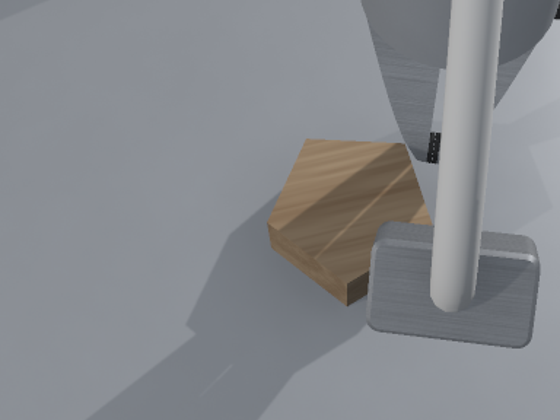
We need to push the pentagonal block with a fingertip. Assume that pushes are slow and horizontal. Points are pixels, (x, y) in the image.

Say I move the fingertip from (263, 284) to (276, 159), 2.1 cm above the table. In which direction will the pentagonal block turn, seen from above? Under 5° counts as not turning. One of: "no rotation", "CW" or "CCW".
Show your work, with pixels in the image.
In the image, it goes mostly up.
The center of mass is at (351, 215). Projected to the push's height, it's at (351, 208).
The push's line passes left of the center of mass.
Pushing up, left of the center of mass, turns it clockwise.
Answer: CW
